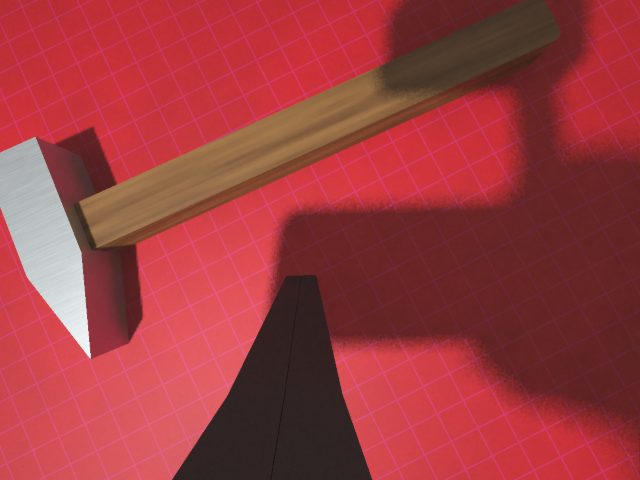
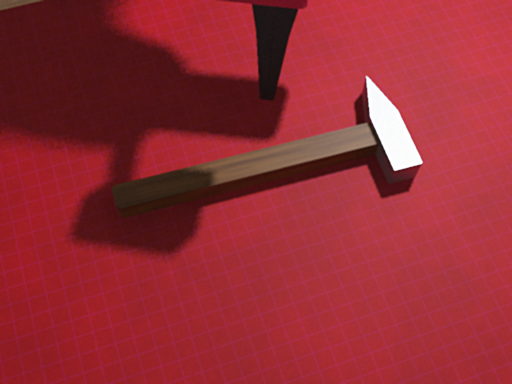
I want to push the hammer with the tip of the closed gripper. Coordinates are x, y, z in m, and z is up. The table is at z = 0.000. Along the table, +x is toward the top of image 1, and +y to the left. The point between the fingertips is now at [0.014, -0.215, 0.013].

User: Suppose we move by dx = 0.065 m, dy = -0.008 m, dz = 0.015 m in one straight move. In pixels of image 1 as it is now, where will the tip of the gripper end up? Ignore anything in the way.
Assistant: [321, 96]

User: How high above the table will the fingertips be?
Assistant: 0.028 m

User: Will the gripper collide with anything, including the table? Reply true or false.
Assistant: false
